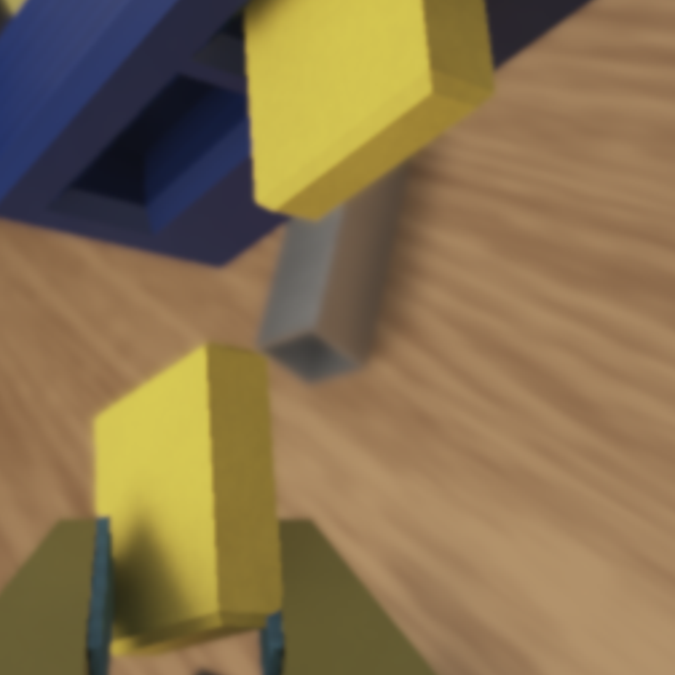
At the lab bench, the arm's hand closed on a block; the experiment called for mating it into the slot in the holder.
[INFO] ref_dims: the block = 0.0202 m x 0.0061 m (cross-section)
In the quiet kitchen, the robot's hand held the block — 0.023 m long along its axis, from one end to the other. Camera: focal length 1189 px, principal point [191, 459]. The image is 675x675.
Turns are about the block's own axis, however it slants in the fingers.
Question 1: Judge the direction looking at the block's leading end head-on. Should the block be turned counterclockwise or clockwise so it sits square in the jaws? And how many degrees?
Clockwise, 30 degrees
